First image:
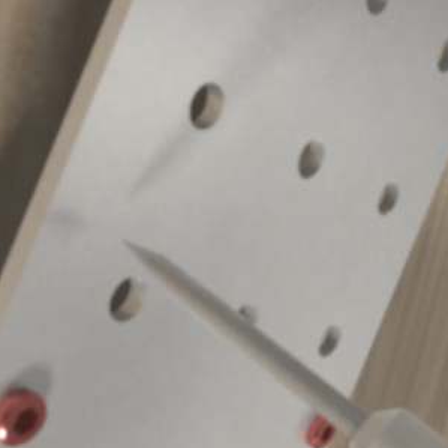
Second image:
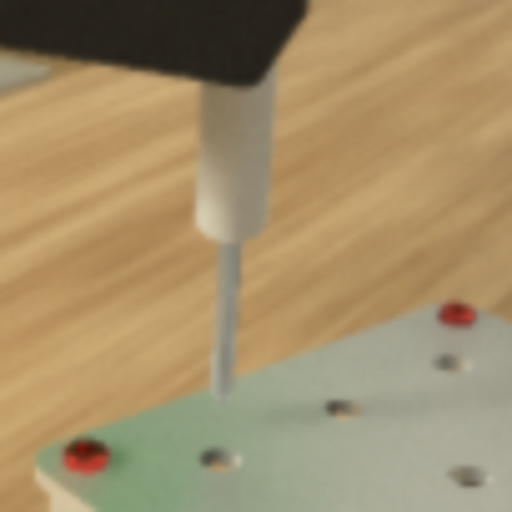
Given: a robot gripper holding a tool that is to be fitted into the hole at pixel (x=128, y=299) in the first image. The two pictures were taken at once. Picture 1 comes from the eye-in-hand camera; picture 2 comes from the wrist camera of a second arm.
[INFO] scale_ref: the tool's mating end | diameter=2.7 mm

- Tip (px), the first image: (123, 241)
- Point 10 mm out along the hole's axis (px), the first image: (205, 337)
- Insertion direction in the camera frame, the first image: [-0.86, -0.36, 0.36]
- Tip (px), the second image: (220, 405)
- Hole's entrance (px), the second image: (219, 459)
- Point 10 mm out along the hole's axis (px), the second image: (224, 381)
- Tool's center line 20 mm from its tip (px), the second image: (227, 287)
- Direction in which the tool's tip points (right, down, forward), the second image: [0.02, 0.74, 0.68]
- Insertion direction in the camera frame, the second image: [-0.02, 0.93, 0.36]
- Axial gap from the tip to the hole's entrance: 2.3 mm
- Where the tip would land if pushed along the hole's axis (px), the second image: (219, 422)
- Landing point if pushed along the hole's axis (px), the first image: (105, 232)
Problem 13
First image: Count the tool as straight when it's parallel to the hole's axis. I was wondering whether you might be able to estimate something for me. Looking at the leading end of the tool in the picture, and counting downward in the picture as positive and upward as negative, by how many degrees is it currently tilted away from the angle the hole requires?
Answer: -12°
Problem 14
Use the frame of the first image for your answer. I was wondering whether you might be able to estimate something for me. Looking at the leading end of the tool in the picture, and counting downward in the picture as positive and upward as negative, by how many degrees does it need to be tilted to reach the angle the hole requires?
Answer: +12°
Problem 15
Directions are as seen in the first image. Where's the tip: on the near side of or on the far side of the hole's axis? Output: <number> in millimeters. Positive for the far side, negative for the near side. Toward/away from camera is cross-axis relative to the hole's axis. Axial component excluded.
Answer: -7.3
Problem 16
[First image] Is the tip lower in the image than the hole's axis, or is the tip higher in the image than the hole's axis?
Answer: Higher
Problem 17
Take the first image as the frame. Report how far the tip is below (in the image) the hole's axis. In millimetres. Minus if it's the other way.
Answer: -4.8
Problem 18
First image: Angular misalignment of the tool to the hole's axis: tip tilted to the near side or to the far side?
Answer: Near side
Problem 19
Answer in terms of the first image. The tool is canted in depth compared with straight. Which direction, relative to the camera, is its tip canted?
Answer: Toward the camera
